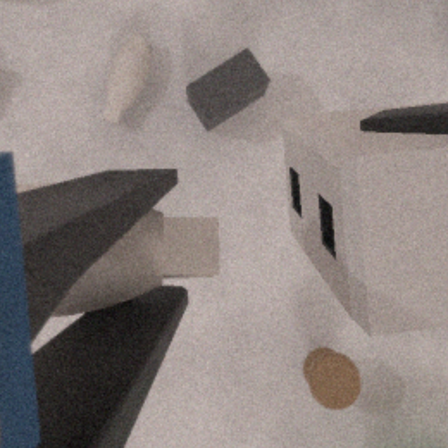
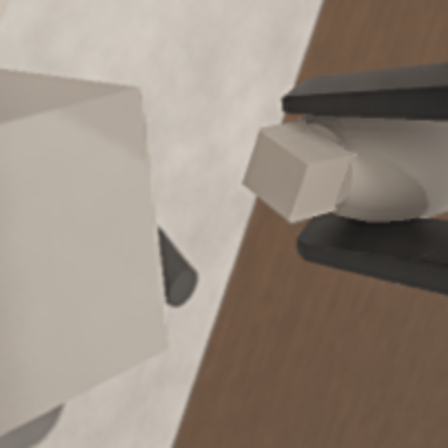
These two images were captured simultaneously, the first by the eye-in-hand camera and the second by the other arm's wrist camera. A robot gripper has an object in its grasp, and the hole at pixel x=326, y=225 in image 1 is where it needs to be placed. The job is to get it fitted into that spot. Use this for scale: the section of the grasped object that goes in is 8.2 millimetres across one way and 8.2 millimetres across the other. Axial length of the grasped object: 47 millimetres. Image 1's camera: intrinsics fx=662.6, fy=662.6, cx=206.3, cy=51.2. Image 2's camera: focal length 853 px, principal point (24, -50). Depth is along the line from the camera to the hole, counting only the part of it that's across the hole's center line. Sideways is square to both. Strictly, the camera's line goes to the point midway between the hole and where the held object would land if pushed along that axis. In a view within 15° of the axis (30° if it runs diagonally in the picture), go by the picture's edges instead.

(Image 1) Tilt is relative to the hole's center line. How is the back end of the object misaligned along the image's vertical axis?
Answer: Tilted up
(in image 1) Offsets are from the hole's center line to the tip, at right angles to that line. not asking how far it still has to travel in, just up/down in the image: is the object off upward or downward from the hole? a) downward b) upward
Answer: a
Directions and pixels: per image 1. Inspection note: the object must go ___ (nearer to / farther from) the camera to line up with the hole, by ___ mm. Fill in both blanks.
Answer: Farther from, 10.7 mm
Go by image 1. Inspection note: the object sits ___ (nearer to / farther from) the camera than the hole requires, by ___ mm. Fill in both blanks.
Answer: Nearer to, 10.7 mm
